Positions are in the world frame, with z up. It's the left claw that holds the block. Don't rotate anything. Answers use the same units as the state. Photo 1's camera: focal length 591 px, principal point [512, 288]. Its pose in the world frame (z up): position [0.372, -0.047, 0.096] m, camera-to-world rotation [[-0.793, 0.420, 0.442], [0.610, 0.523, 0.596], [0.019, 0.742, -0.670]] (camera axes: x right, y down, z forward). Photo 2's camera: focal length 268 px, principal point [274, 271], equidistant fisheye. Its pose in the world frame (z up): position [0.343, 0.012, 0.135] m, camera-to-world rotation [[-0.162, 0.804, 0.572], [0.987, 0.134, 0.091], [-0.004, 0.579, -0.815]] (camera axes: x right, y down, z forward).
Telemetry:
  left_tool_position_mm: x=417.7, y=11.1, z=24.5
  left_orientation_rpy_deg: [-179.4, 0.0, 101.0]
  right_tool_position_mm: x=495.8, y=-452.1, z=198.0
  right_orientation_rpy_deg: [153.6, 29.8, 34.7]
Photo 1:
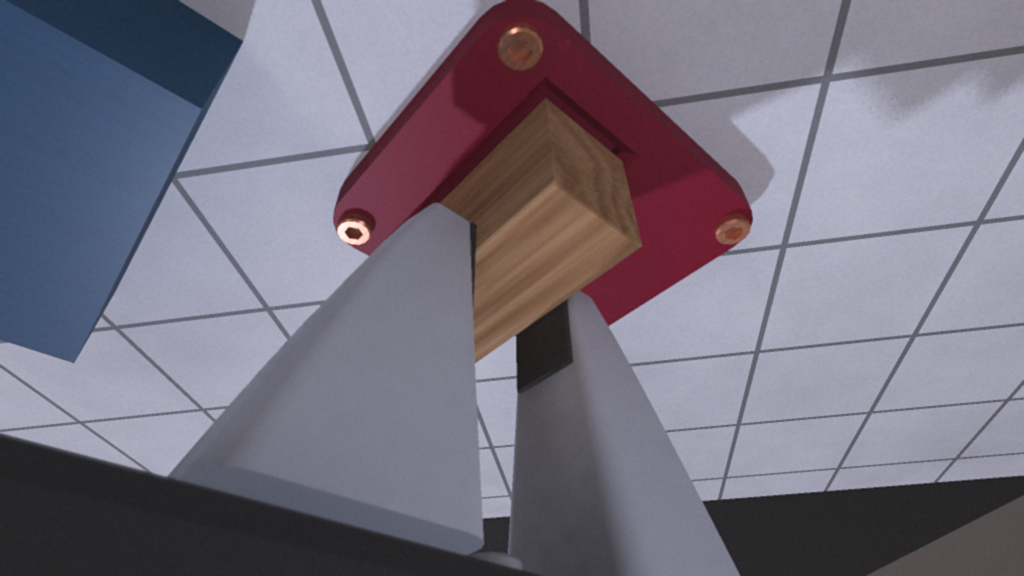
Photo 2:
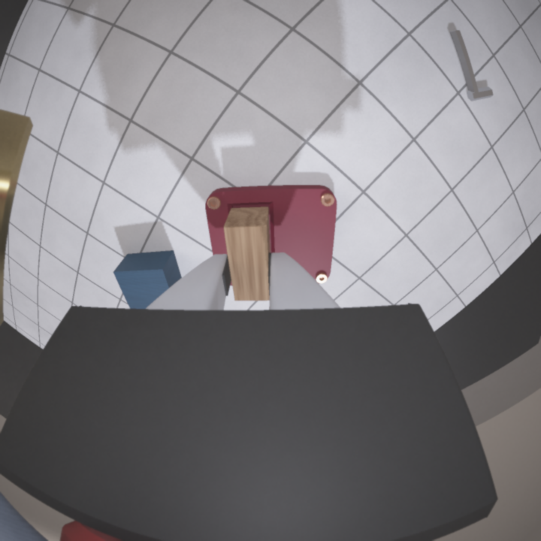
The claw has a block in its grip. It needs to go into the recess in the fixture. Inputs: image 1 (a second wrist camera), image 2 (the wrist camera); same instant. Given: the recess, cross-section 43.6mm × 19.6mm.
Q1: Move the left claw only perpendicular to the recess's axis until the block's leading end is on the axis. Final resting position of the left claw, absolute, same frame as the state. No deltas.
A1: x=417.8, y=11.3, z=24.5
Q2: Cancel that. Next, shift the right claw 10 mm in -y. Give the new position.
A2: x=495.8, y=-462.1, z=198.0
